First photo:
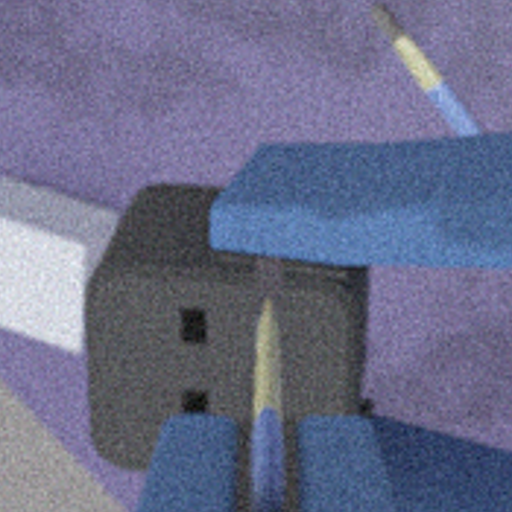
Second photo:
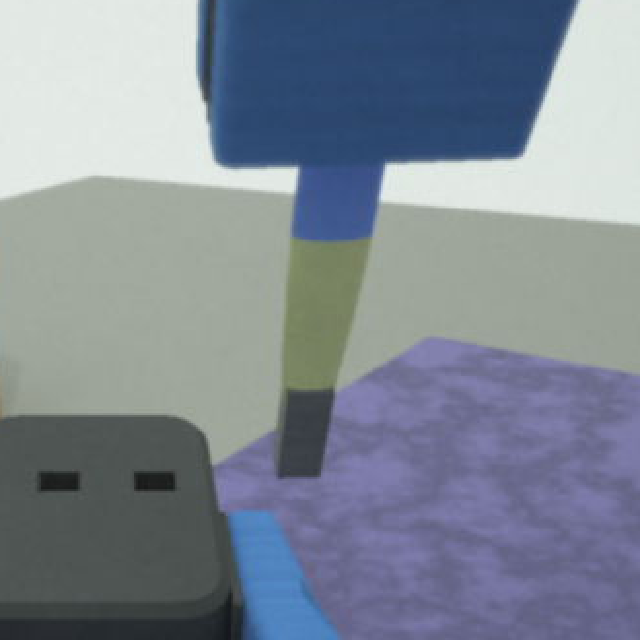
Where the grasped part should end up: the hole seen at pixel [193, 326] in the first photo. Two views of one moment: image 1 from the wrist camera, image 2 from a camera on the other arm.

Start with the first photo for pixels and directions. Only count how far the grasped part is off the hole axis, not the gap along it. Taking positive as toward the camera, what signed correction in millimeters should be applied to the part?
-16.0 mm

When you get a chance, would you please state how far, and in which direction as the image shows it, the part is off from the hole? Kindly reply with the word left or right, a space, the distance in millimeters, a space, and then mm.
right 6.3 mm

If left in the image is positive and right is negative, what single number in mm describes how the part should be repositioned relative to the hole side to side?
+6.3 mm

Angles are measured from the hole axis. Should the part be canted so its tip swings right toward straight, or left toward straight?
Right

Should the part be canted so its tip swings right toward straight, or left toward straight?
Right

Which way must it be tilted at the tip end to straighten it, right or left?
right
